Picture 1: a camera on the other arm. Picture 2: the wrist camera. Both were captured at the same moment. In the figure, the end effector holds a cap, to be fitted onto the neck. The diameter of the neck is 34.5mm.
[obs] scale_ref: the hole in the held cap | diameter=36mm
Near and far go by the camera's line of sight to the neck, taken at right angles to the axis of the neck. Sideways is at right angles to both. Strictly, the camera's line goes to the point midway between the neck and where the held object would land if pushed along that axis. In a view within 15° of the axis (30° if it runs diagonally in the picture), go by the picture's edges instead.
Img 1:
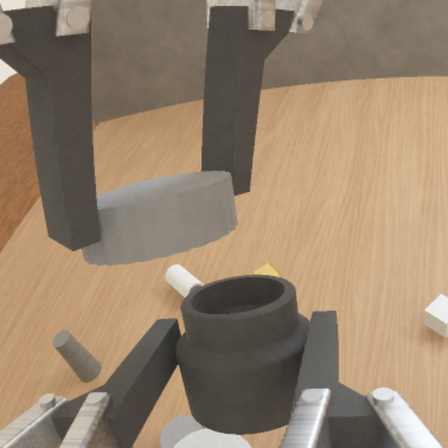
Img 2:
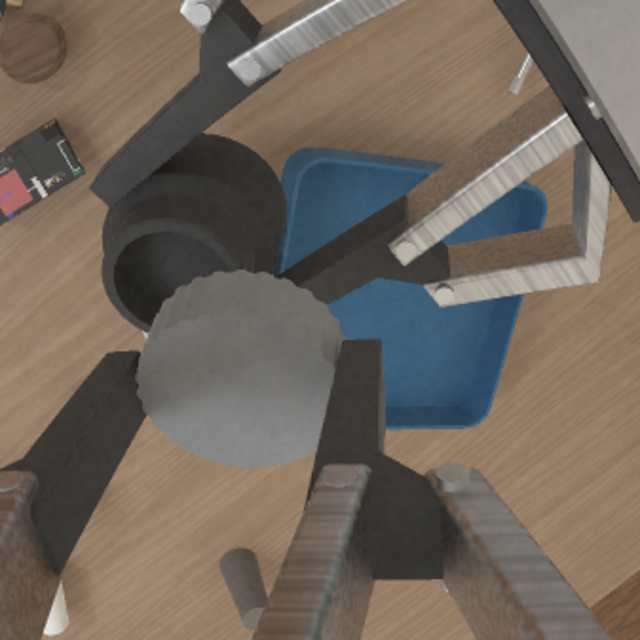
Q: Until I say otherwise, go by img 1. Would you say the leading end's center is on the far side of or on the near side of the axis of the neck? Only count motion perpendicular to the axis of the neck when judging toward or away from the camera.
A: near side
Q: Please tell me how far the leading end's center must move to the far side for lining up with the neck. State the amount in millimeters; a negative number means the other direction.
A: 11.9
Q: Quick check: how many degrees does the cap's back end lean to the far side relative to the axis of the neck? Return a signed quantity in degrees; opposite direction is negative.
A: 0
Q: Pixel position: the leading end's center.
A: [160, 237]
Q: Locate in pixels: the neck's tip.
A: [237, 294]
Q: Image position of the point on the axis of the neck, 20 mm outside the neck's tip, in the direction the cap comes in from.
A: [227, 228]
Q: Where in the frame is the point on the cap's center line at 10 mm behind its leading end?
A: [152, 199]
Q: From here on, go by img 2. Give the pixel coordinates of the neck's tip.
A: [172, 284]
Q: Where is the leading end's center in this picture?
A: [248, 352]
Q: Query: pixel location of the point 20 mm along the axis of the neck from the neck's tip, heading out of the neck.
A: [150, 340]
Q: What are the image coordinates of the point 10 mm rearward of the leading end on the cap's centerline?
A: [241, 386]
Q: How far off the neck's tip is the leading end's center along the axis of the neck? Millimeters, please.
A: 23.8 mm
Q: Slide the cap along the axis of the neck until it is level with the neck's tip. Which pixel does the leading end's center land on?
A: [266, 284]
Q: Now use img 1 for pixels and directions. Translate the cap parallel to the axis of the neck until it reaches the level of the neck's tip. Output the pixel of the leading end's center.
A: [177, 322]
